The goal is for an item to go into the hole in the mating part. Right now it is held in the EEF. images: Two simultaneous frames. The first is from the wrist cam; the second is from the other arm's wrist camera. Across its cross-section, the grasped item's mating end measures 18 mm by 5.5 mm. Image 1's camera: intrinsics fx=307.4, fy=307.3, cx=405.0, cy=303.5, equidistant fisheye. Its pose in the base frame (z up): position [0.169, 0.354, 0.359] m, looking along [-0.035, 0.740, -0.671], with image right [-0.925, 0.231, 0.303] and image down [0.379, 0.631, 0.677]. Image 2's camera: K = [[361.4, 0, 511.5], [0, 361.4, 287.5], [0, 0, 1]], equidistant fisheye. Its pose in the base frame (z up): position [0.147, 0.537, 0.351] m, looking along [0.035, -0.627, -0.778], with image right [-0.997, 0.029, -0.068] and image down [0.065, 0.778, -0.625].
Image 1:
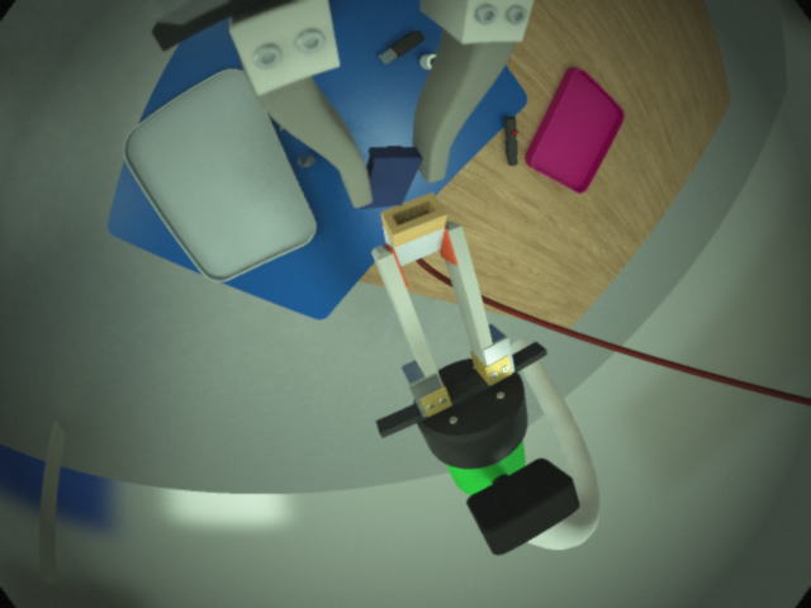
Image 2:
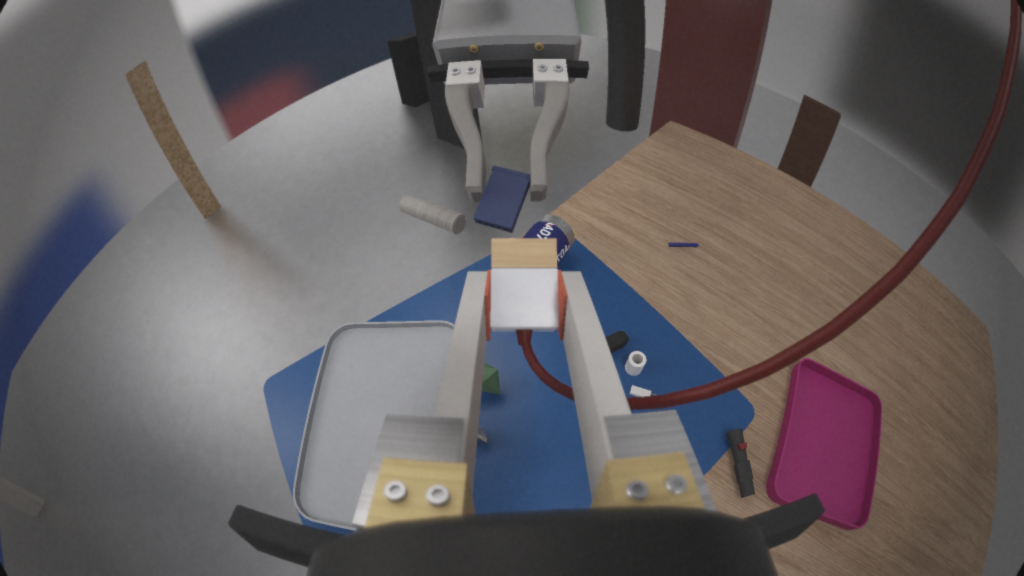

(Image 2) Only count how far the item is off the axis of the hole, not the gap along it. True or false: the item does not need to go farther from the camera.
True
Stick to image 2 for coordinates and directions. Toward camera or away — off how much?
4.8 mm away from the camera.
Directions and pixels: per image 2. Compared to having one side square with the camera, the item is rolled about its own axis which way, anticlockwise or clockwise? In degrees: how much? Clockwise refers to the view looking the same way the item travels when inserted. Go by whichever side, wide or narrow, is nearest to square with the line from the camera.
Clockwise, 16°
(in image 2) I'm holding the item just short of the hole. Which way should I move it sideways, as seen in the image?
Right.
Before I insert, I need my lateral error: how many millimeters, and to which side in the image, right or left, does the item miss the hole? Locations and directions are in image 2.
13.4 mm, left
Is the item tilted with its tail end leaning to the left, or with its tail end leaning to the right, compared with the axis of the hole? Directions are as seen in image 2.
Right
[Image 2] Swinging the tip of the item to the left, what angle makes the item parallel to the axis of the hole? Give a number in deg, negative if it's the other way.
-19
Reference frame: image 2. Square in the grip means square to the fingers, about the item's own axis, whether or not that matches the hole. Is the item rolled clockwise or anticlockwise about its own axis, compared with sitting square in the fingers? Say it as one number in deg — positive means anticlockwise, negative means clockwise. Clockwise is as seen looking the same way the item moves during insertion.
-3
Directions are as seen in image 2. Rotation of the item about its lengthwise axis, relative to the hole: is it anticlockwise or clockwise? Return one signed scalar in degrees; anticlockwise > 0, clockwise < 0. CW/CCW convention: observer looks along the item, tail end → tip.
-5
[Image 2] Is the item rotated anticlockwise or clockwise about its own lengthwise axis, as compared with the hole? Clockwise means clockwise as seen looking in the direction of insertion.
Clockwise
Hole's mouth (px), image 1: (413, 212)
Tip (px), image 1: (379, 202)
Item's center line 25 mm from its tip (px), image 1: (395, 158)
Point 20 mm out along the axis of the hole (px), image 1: (414, 184)
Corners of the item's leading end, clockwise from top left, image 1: (357, 199), (397, 196), (401, 205), (360, 210)
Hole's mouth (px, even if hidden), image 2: (523, 243)
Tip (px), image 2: (492, 225)
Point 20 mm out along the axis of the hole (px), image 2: (523, 201)
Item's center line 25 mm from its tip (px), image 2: (511, 178)
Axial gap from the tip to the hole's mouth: 10.1 mm
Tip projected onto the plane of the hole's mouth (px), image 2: (492, 247)
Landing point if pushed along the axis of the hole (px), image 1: (381, 215)
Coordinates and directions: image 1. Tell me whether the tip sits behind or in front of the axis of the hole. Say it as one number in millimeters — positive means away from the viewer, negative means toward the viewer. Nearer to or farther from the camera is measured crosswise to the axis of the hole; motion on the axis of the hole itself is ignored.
-0.4
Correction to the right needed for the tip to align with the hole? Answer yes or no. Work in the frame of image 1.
Yes
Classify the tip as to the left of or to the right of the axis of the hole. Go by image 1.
Left
